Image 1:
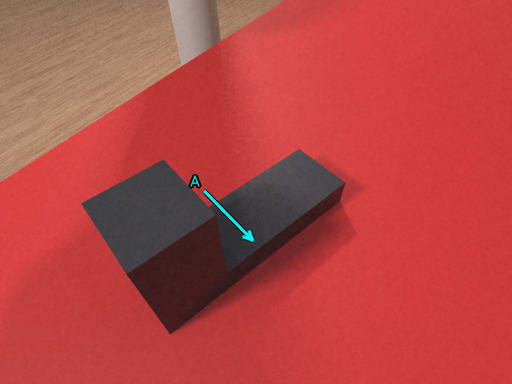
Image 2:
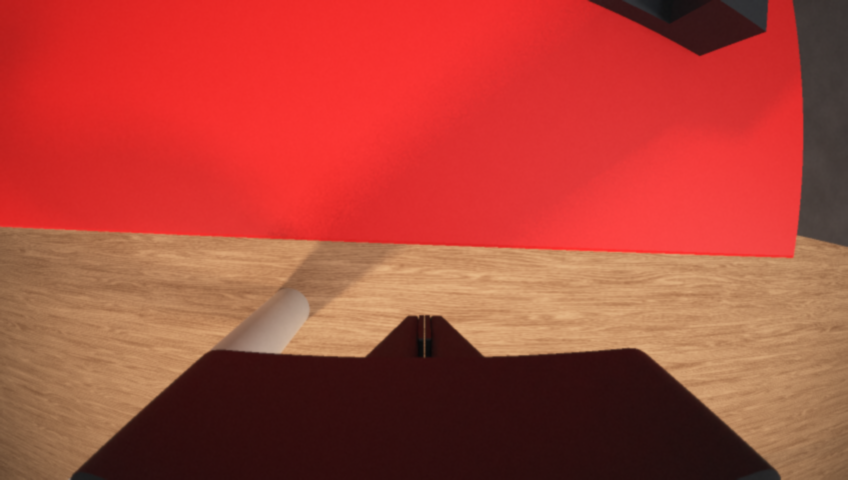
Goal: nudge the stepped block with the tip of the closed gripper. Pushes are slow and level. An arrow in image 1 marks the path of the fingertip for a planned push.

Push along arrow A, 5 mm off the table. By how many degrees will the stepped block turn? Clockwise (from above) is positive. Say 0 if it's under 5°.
31
